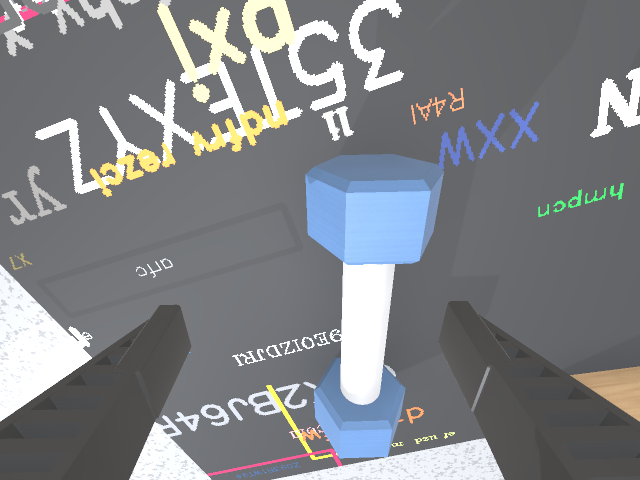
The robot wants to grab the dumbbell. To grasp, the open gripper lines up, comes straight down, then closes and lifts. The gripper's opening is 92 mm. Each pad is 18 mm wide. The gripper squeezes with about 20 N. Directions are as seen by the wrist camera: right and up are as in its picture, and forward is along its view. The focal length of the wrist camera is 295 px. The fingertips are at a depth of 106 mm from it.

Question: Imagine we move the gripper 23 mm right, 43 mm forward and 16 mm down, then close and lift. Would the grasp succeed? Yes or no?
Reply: No

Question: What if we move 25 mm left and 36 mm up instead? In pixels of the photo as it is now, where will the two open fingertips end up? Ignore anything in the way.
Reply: [117, 224] and [374, 222]
